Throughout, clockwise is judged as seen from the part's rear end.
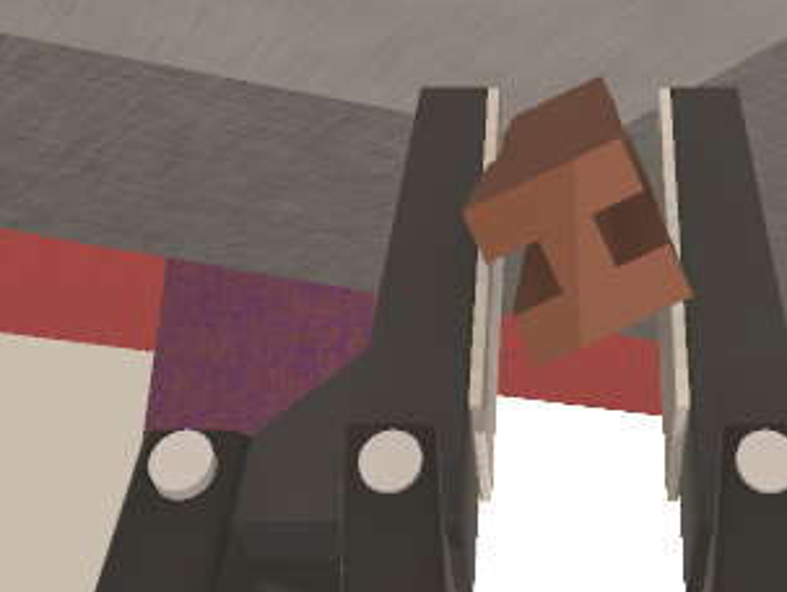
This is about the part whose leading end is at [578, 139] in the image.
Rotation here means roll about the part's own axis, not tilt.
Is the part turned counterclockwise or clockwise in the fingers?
Counterclockwise
